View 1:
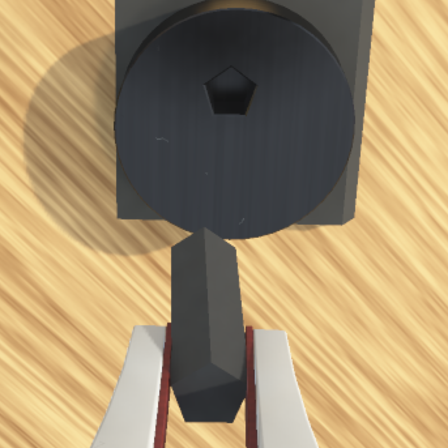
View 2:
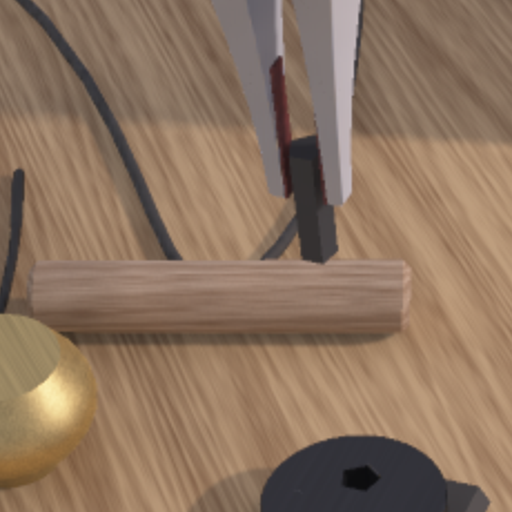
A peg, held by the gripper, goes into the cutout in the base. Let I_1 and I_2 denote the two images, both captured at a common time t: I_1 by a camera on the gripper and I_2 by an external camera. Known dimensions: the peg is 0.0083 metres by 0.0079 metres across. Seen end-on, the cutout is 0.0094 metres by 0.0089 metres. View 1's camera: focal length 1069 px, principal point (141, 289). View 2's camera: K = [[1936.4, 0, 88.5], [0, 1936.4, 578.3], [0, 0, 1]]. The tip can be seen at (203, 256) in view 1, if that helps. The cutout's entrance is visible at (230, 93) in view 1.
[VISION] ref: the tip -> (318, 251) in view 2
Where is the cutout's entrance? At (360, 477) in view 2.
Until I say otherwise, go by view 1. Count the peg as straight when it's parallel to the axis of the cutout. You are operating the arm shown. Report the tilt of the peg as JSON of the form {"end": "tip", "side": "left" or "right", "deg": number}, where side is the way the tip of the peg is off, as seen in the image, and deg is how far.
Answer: {"end": "tip", "side": "left", "deg": 3}
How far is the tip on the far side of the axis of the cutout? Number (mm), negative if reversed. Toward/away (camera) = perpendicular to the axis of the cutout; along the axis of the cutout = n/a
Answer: 2
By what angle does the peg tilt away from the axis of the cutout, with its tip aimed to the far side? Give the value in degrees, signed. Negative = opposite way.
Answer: -6
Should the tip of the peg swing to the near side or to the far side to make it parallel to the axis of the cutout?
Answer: far side
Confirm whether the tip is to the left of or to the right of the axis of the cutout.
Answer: left
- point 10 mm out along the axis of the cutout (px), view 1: (230, 109)
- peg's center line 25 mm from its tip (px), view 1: (208, 371)
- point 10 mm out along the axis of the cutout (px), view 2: (357, 447)
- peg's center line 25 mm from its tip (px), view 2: (308, 163)
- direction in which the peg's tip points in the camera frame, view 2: [0.18, 0.61, 0.78]
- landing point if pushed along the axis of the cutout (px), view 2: (343, 479)
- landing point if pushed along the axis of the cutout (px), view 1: (211, 104)
